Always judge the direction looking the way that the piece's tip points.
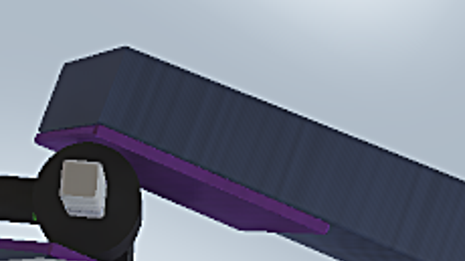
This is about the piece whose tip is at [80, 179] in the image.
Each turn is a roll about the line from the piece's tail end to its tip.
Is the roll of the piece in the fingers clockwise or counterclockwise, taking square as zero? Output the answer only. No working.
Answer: clockwise
